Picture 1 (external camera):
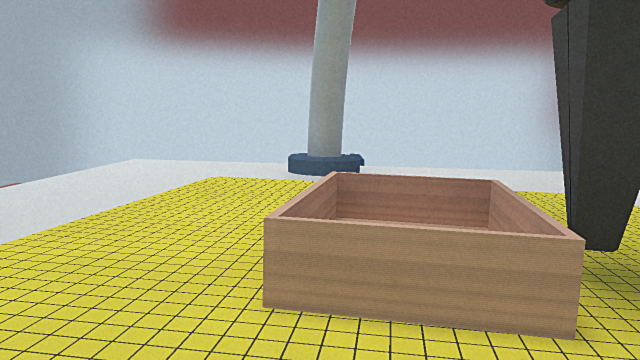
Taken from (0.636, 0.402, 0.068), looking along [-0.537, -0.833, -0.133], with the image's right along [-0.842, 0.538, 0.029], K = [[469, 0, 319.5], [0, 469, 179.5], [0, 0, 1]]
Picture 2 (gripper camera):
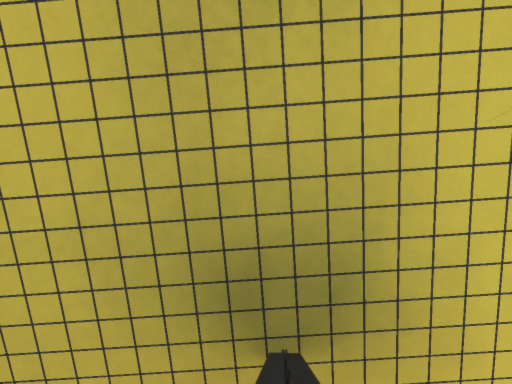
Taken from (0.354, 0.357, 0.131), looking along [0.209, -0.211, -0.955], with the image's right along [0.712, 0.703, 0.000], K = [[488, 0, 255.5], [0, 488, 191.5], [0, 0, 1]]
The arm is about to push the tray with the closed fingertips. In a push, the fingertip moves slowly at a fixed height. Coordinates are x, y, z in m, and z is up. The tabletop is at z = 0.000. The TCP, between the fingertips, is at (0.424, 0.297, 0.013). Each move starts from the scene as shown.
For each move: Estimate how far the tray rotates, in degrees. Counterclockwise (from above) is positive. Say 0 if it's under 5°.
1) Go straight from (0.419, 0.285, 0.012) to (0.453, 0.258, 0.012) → 0
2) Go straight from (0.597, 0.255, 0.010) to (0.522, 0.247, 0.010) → 16
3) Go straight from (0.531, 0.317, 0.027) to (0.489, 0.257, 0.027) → 0
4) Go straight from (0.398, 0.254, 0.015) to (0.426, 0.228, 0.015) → 15
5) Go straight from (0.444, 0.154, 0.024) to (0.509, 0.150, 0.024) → 23
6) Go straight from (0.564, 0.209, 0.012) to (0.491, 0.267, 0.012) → 31
